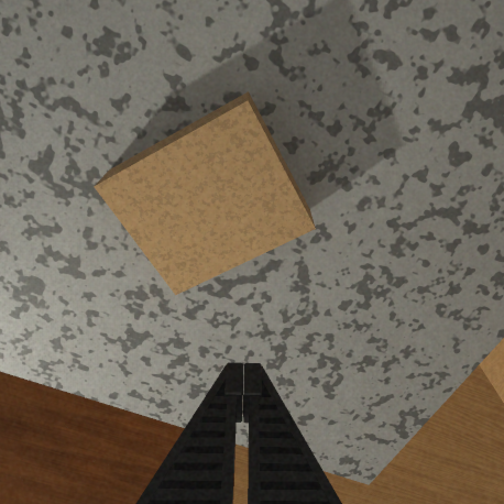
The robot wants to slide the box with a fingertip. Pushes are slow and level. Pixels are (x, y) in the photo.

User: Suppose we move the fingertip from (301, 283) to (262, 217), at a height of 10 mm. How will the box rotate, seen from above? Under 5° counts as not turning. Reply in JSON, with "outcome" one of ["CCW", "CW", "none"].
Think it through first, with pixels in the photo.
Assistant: In the photo, it goes mostly up.
The center of mass is at (210, 198).
The push's line passes right of the center of mass.
Pushing up, right of the center of mass, turns it counterclockwise.
Answer: {"outcome": "CCW"}
